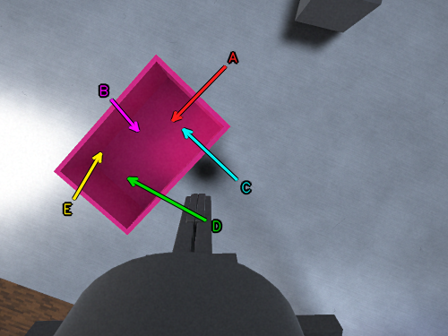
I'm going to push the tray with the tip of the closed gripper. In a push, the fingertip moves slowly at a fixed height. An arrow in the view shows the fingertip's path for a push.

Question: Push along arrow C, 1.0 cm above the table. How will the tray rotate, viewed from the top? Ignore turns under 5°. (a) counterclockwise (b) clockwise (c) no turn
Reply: a
